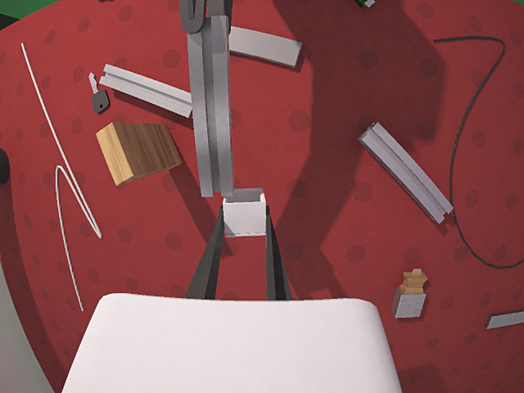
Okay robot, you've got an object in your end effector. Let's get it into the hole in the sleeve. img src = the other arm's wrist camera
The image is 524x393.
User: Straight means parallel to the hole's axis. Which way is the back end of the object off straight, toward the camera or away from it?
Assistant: Toward the camera, by 11°.
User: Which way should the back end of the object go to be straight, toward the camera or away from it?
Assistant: Away from the camera, by 11°.
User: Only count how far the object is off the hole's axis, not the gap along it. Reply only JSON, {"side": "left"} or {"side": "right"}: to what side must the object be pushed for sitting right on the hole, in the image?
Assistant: {"side": "right"}
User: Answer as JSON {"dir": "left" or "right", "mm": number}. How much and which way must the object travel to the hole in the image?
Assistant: {"dir": "right", "mm": 16.4}
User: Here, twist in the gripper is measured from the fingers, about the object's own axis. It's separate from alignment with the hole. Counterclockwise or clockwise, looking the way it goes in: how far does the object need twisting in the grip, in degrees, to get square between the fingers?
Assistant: clockwise, 23 degrees
